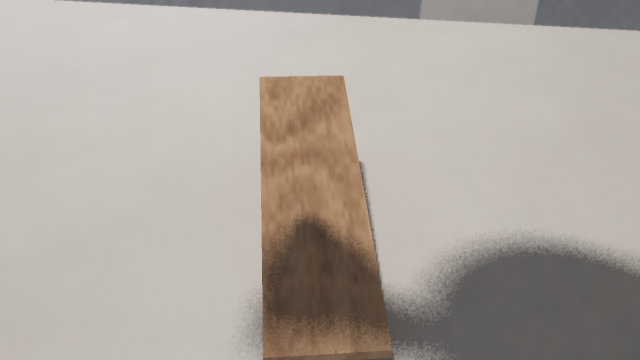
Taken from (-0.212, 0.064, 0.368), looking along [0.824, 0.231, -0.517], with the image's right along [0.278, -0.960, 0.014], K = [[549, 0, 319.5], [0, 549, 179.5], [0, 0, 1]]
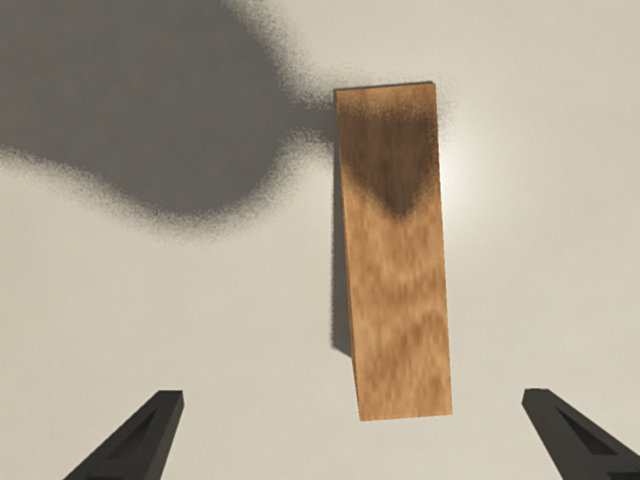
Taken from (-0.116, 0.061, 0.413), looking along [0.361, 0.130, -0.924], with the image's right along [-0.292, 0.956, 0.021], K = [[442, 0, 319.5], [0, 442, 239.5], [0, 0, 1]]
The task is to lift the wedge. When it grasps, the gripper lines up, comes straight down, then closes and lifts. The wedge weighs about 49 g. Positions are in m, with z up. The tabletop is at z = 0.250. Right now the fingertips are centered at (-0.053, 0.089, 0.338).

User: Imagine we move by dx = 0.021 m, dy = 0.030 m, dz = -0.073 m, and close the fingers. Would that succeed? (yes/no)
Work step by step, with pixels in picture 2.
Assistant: Open fingertips: (298, 323) and (484, 322)
Their height above the table: 0.015 m
Way in: clear.
The fingers overlap it by 0.016 m from their tips.
Width at the pads: 0.034 m
Once gripped, the pads press on it about 5° from head-on.
Weight: about 49 g
Center of mass: (393, 289), 0.014 m horizontally from the middle of where it's gripped
The pads can hold that.
Answer: yes
